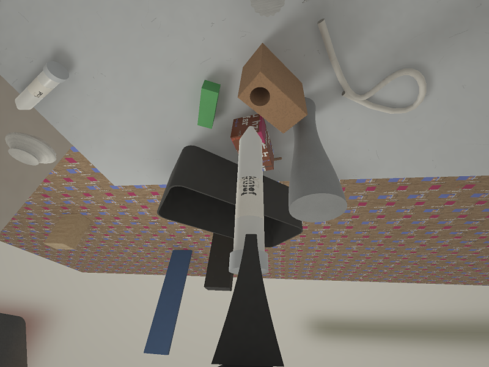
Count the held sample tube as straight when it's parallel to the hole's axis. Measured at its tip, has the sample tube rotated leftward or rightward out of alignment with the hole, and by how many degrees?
Leftward, 3°

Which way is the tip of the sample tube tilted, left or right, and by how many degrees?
Left, 3 degrees

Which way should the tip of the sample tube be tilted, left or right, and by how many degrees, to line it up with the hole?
Right, 3 degrees

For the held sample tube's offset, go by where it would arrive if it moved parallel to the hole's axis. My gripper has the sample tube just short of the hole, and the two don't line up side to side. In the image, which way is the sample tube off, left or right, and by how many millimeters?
Left, 5.6 mm

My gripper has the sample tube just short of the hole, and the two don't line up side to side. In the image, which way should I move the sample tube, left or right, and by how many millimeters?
Right, 5.6 mm

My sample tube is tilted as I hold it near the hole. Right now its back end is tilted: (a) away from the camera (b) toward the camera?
a

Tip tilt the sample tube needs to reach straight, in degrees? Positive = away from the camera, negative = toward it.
+4°

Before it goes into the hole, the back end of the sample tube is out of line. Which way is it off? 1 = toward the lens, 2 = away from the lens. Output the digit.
2
